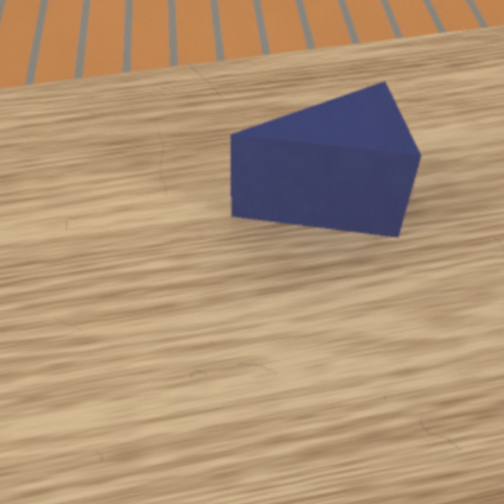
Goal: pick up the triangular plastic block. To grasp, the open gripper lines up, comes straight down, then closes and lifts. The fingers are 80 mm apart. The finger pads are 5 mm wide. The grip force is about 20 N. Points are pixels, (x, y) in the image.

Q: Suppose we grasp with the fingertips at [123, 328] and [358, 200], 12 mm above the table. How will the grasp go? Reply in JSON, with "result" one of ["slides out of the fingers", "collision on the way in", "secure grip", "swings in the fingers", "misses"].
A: {"result": "collision on the way in"}
